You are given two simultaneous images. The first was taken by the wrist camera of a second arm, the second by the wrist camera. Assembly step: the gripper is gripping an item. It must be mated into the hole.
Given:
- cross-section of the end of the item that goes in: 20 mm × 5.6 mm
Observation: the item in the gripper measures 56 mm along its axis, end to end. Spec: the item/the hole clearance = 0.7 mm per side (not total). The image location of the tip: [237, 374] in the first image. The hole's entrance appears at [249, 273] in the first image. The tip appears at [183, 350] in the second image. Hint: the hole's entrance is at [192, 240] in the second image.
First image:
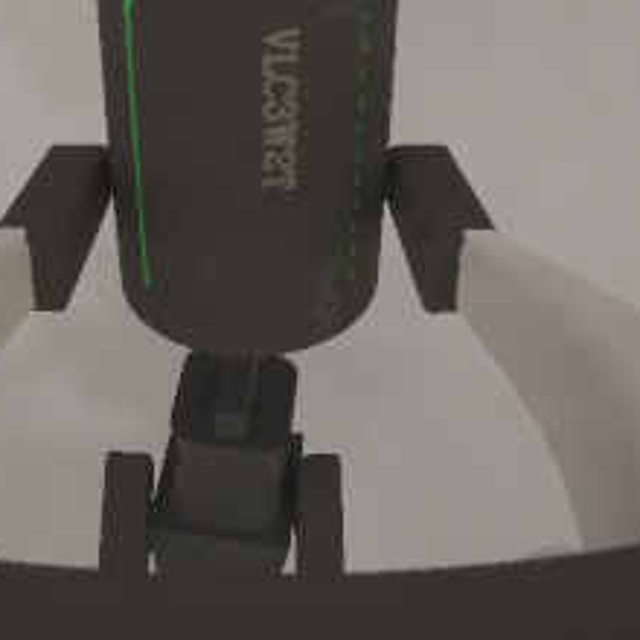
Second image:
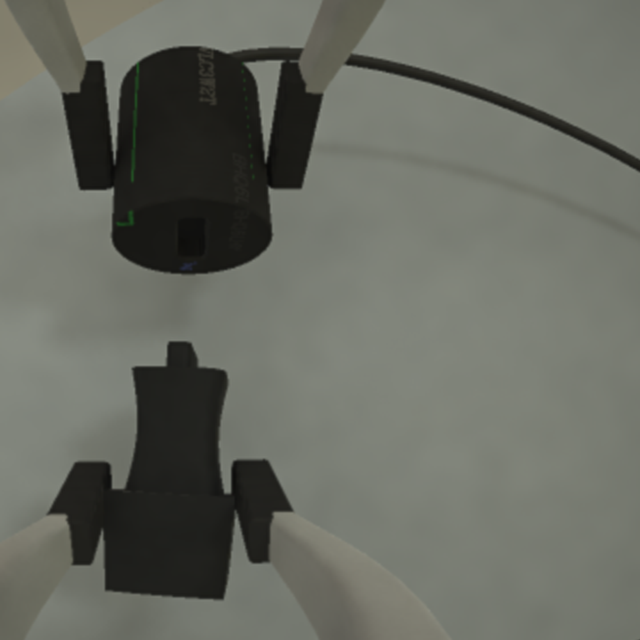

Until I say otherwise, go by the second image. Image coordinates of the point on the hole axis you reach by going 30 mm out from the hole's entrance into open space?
[194, 355]

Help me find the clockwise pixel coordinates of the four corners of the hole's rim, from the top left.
[178, 219], [207, 219], [204, 259], [178, 259]

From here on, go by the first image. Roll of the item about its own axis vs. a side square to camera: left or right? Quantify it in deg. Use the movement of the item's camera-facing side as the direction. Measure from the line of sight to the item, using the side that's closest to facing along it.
left, 4.8°

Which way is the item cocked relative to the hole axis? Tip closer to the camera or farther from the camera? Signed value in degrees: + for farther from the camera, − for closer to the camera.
-4.6

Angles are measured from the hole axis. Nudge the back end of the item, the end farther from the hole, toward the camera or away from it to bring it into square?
Toward the camera

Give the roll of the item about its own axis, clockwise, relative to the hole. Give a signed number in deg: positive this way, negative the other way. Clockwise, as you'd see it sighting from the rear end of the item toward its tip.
-6.8

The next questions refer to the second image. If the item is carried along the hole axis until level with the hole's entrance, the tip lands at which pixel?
[182, 249]

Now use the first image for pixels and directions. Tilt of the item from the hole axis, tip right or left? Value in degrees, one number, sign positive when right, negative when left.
+3.7

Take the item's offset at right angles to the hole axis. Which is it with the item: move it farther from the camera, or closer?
Move it closer to the camera, 5 mm.

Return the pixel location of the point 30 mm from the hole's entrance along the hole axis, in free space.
[250, 403]

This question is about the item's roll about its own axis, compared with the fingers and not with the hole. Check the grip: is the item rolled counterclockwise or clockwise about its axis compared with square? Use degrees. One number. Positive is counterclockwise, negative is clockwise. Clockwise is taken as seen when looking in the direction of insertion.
+7.0

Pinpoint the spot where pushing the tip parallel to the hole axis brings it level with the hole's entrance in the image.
[234, 255]

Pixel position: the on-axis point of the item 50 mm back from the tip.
[226, 519]

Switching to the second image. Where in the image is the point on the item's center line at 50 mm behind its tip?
[173, 560]

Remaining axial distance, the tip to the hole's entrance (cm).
2.7 cm
